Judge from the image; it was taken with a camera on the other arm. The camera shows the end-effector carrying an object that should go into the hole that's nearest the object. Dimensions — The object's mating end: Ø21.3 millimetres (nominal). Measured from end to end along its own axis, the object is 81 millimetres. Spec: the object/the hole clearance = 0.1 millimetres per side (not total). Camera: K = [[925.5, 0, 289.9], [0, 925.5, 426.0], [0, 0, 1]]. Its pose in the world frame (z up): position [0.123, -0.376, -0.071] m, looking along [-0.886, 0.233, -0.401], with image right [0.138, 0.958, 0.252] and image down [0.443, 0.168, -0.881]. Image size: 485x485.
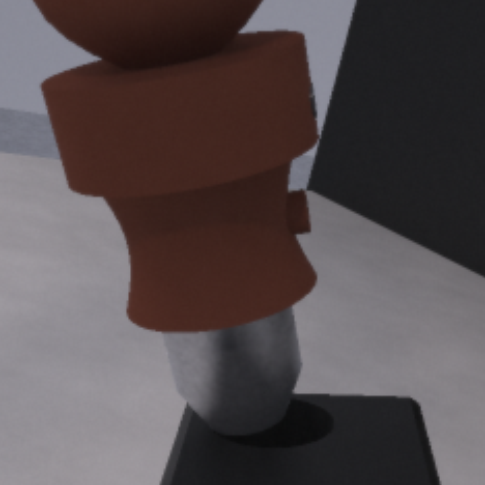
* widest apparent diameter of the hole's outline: 125 px
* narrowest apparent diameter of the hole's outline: 51 px
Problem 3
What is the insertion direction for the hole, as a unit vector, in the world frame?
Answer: [0.04, 0.23, -0.97]
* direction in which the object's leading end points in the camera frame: [0.16, 0.86, 0.48]
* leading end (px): (247, 415)
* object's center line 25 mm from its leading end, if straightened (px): (248, 271)
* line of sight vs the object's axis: 62°
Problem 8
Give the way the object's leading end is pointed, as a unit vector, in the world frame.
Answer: [-0.03, 0.41, -0.91]
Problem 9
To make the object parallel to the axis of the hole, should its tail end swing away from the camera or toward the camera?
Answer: away
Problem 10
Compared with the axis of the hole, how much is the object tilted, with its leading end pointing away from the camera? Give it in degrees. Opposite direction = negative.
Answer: 5
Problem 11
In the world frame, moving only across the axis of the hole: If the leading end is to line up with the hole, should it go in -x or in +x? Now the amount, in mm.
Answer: -x, 0.6 mm
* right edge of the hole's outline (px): (334, 421)
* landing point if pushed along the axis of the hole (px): (247, 423)
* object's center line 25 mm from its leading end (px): (218, 277)
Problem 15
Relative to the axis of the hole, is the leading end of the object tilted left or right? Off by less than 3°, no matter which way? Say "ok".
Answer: right
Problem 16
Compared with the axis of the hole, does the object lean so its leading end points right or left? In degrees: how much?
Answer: right, 11°
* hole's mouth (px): (271, 421)
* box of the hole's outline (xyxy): [209, 397, 334, 448]
